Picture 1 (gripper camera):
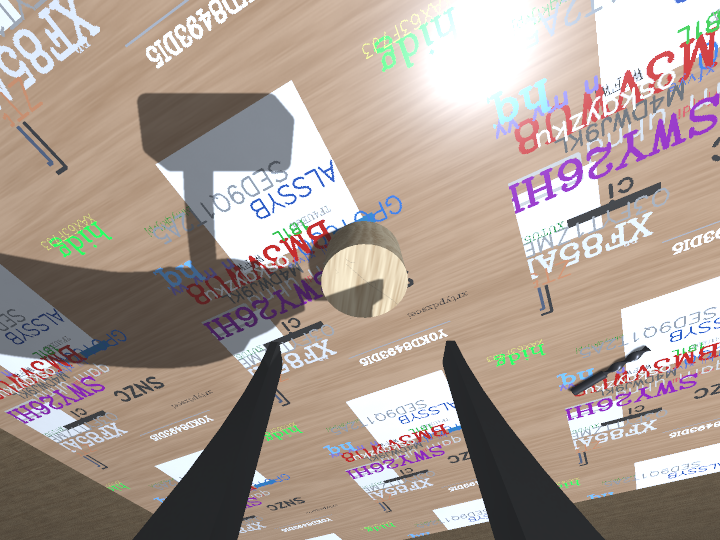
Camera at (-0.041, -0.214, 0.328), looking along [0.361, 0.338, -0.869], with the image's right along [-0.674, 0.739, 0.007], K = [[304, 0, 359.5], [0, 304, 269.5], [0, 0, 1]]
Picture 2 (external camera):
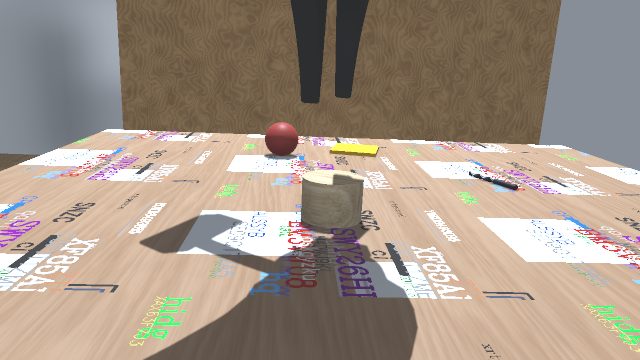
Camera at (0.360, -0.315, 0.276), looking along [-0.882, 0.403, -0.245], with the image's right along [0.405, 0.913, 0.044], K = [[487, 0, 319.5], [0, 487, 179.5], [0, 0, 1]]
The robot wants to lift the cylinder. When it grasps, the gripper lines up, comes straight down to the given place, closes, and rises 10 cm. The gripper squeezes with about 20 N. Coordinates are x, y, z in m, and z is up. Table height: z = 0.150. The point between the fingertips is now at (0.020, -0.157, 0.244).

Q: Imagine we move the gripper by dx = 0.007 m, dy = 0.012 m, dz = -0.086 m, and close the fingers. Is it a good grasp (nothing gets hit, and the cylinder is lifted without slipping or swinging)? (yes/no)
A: yes

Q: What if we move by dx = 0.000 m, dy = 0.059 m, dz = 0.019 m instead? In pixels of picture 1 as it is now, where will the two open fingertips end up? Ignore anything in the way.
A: (395, 462) and (554, 461)

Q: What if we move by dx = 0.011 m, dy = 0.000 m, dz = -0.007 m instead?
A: (269, 354) and (419, 352)

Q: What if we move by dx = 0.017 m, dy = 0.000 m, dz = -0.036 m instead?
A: (277, 317) and (400, 317)
